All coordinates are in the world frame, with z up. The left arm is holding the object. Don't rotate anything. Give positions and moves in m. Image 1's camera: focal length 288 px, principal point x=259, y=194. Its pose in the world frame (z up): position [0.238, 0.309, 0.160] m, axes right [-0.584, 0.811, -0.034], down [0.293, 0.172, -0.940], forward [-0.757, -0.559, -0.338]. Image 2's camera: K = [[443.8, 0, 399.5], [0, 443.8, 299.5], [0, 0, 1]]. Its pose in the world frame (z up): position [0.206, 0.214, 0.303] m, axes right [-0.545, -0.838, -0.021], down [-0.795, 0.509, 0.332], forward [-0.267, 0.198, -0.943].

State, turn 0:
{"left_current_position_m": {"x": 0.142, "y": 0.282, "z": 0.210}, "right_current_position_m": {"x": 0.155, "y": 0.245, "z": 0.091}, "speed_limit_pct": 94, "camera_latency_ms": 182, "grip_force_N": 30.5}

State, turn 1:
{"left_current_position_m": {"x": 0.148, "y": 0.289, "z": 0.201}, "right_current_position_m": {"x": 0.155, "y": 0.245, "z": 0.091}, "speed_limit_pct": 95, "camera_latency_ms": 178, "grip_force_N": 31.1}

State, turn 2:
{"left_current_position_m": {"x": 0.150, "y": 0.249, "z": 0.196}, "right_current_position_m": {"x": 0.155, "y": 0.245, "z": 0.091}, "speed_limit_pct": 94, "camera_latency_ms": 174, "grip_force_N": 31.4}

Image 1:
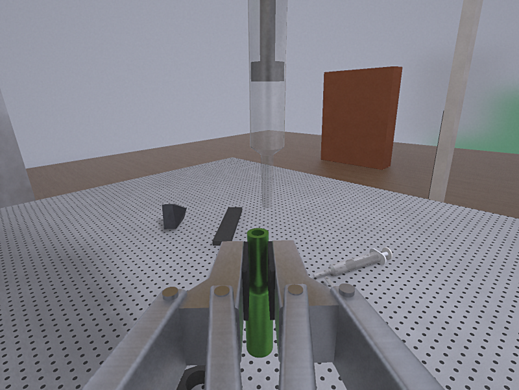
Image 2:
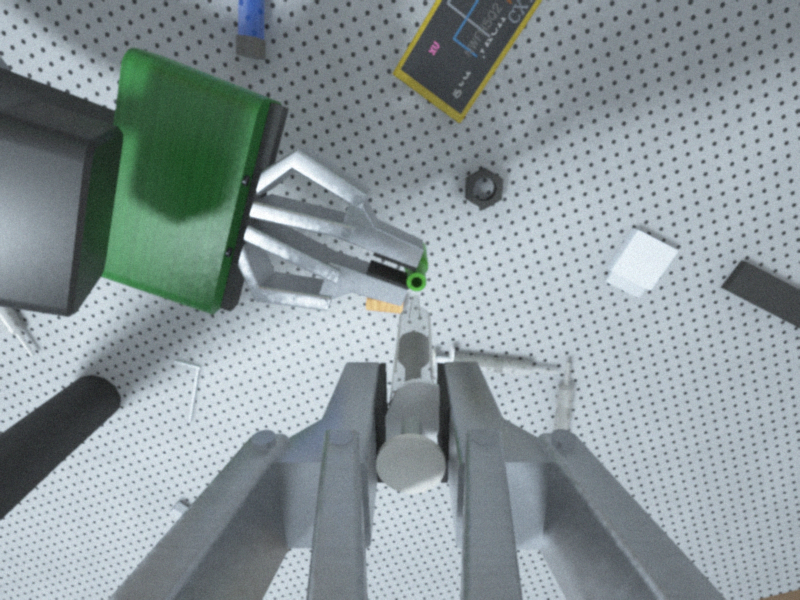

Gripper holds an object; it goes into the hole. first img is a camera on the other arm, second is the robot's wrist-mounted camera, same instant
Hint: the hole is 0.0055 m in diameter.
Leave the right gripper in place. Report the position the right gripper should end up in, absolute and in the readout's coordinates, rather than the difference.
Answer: {"x": 0.155, "y": 0.245, "z": 0.091}
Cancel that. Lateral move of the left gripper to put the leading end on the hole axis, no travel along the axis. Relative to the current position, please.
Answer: {"x": 0.003, "y": -0.003, "z": 0.000}
